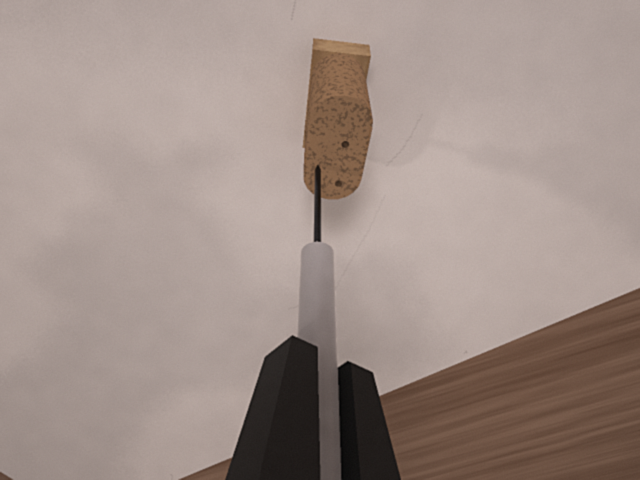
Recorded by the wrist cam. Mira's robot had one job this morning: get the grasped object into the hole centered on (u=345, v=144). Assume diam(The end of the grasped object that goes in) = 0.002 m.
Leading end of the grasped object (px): (317, 164)
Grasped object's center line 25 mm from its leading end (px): (317, 216)
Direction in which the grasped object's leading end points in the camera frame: [0.00, -0.68, 0.74]
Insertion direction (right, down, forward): [0.00, -0.68, 0.74]
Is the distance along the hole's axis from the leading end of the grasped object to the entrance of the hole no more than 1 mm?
Yes
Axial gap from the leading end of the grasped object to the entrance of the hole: 0.1 mm
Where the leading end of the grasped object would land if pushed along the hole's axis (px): (317, 164)
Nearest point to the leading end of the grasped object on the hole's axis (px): (345, 144)
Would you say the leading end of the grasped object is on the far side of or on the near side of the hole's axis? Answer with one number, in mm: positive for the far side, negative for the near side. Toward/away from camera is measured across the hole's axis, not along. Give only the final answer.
6.7
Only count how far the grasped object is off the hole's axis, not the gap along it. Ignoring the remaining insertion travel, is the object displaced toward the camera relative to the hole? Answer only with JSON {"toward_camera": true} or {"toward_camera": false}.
{"toward_camera": false}
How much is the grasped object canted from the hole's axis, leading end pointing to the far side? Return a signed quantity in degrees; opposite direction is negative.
0
